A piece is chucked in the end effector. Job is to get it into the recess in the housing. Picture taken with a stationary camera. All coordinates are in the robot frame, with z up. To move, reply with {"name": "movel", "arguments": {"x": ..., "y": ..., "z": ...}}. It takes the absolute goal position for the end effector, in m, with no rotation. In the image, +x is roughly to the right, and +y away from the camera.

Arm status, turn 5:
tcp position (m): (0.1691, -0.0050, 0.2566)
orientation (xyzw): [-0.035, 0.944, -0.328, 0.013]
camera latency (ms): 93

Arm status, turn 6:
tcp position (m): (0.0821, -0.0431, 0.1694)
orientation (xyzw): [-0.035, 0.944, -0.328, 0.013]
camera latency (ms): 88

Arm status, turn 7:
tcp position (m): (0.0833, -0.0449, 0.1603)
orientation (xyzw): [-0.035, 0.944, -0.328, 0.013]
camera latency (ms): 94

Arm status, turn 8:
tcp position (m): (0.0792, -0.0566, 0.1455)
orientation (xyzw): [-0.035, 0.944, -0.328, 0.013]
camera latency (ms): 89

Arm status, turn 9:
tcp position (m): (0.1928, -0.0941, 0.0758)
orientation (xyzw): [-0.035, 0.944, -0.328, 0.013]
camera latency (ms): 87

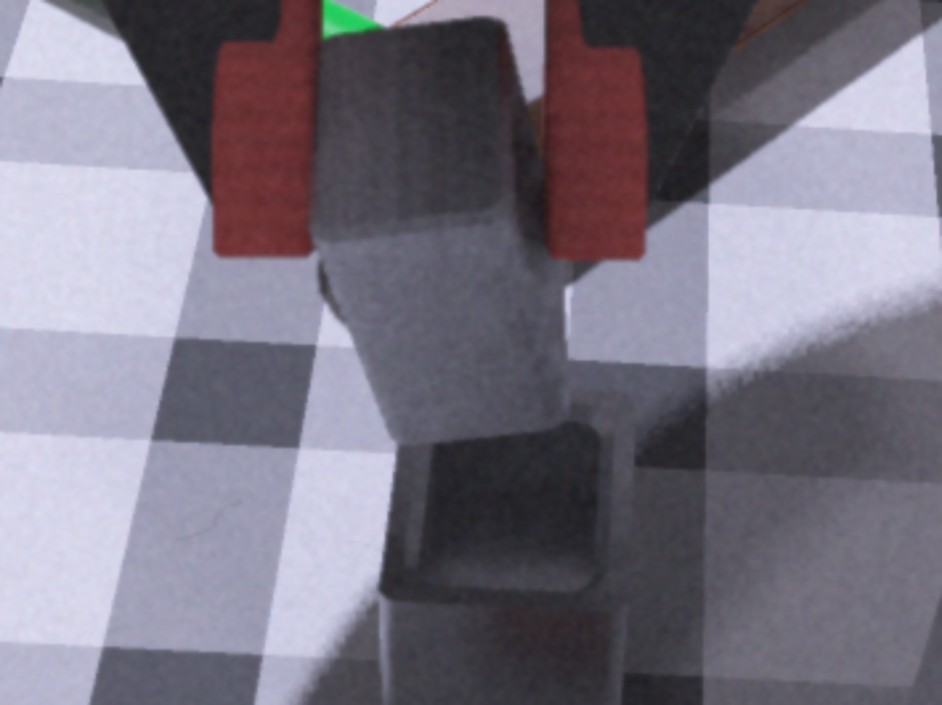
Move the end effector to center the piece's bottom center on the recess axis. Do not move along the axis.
{"name": "movel", "arguments": {"x": 0.1960, "y": -0.0895, "z": 0.0758}}
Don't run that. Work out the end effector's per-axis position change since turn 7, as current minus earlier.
(0.1095, -0.0492, -0.0845)
